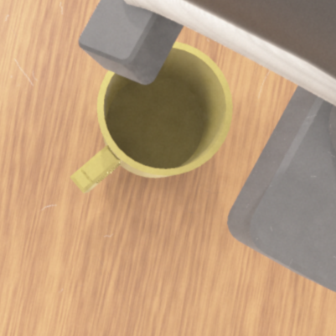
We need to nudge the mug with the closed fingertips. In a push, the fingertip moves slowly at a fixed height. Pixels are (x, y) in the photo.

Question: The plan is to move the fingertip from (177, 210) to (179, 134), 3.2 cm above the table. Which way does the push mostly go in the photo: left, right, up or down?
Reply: up

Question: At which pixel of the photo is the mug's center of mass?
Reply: (150, 124)

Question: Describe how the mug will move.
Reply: It slides, and turns counterclockwise by about 35° (seen from above).
